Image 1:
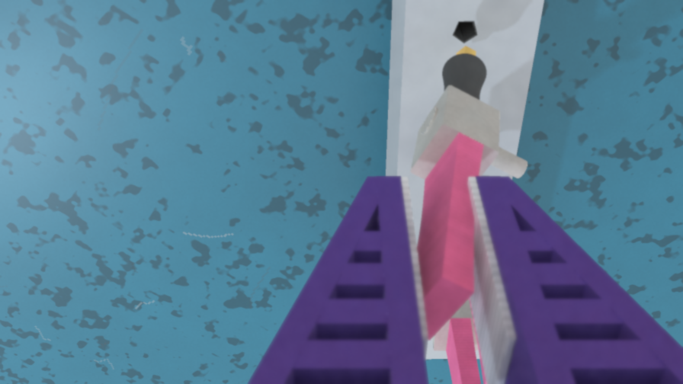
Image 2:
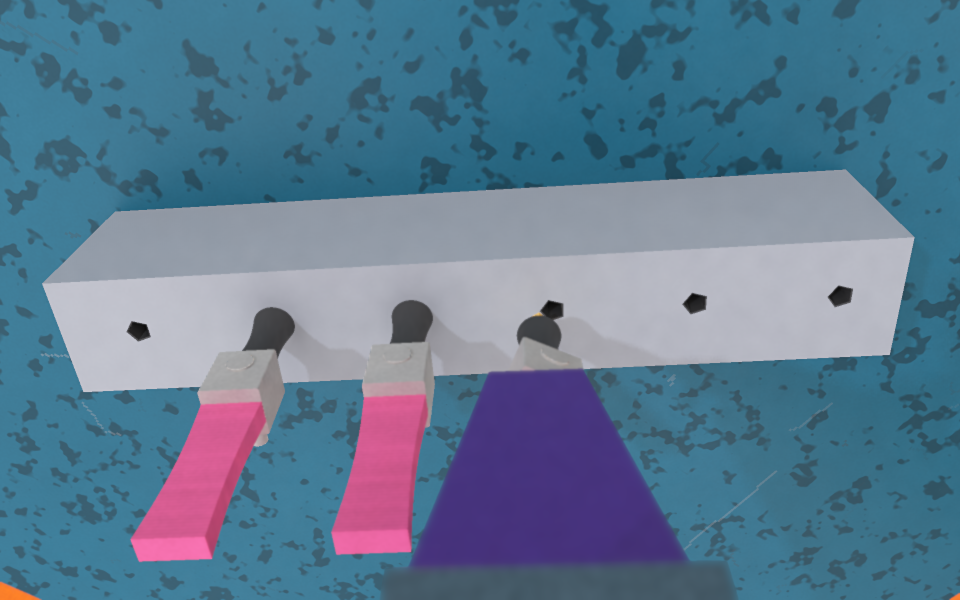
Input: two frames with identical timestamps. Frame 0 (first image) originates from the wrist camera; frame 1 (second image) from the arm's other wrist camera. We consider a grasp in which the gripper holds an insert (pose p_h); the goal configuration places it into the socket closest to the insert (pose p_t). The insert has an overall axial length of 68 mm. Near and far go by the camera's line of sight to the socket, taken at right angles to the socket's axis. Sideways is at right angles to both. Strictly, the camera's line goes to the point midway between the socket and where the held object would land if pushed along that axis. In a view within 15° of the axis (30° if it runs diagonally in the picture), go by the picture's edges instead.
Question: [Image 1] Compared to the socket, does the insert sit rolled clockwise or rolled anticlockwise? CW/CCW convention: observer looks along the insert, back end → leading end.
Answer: clockwise
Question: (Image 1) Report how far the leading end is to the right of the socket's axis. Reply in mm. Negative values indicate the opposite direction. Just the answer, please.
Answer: -1.2
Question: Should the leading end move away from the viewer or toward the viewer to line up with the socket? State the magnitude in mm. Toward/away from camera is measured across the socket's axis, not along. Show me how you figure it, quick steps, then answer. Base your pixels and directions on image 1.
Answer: Image 1: leading end at (466, 54), socket at (465, 31)
Image 2: leading end at (538, 321), socket at (552, 310)
Let g be the gap along the axis, d the offset away from image 1's camera, and s the offset to the right in image 1
s ≈ -1.2 mm
In image 1 it looks 4.3 mm out along the axis: 0.44 g + 0.9 d + 0.01 s = 4.3
In image 2 it looks -3.1 mm across the axis (right is positive): -0.95 d + 0.31 s = -3.1
Solving: g = 3.9 mm, d = 2.9 mm
Answer: toward, 2.9 mm
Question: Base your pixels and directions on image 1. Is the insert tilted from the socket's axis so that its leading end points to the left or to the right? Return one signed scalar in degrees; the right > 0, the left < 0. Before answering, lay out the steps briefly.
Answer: Leading end at (466, 54)
50 mm back along its center line: (447, 216)
If it were straight, that would be at (518, 217)
The difference has a component of 67.1 px to the left
At about 7.29 px/mm, that's 67.1 / 7.29 = 9.2 mm
Its back end leans asin(9.2 / 50) = 11° that way, so its leading end points to the right
Answer: 11
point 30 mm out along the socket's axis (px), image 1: (491, 109)
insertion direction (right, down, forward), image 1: [0.00, -0.61, 0.79]
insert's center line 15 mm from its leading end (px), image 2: (540, 350)
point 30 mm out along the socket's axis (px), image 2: (562, 401)
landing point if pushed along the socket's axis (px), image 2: (537, 311)
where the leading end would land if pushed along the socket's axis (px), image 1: (463, 45)
